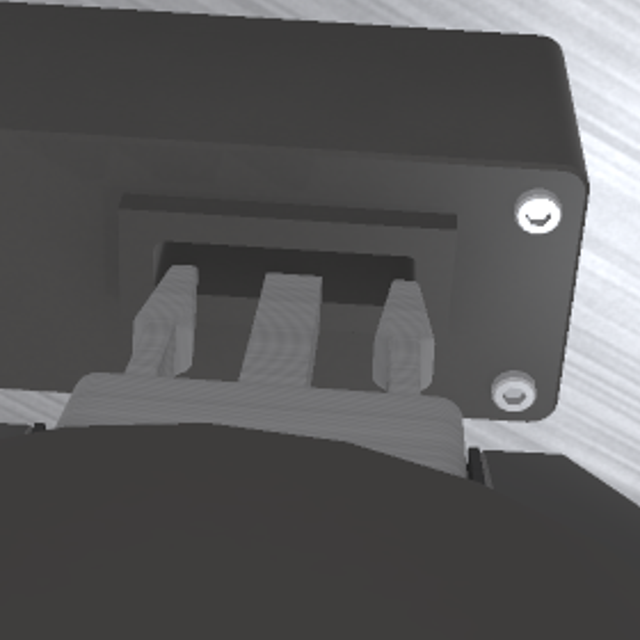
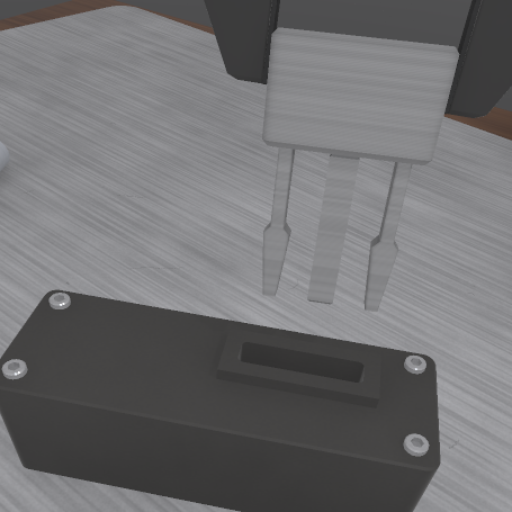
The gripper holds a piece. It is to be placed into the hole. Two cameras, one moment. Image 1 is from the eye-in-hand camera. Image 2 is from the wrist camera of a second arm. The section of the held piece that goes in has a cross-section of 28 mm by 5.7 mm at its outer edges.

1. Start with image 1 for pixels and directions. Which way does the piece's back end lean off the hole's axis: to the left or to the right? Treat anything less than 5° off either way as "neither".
neither
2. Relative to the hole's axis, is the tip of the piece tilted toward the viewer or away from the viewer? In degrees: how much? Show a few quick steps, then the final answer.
Tip at [293, 299]
30 mm back along its center line: [267, 429]
If it were straight, that would be at [271, 512]
The difference has a component of 72.2 px toward the viewer
At about 9.14 px/mm, that's 72.2 / 9.14 = 7.9 mm
Its back end leans asin(7.9 / 30) = 15° that way, so its tip points away from the viewer
Answer: Away, 15°
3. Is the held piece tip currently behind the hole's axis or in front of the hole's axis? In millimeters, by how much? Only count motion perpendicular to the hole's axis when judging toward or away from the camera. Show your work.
Image 1: tip at [293, 299], hole at [285, 274]
Image 2: tip at [320, 298], hole at [301, 361]
Let g be the gap along the axis, d the offset away from image 1's camera, and s the offset to the right in image 1
s ≈ 1.1 mm
In image 1 it looks 2.4 mm out along the axis: 0.58 g + 0.81 d = 2.4
In image 2 it looks 14.4 mm out along the axis: 0.73 g - 0.69 d - 0.03 s = 14.4
Solving: g = 13.5 mm, d = -6.7 mm
Answer: In front, 6.7 mm
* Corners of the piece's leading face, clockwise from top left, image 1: [170, 264], [419, 281], [415, 334], [168, 316]
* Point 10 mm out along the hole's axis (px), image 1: [279, 330]
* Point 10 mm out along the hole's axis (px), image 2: [307, 329]
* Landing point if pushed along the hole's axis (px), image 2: [310, 344]
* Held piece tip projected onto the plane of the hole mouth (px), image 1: [300, 225]
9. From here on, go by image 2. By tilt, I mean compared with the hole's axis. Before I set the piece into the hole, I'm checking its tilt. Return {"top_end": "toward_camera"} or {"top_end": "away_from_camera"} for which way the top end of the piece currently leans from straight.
{"top_end": "away_from_camera"}
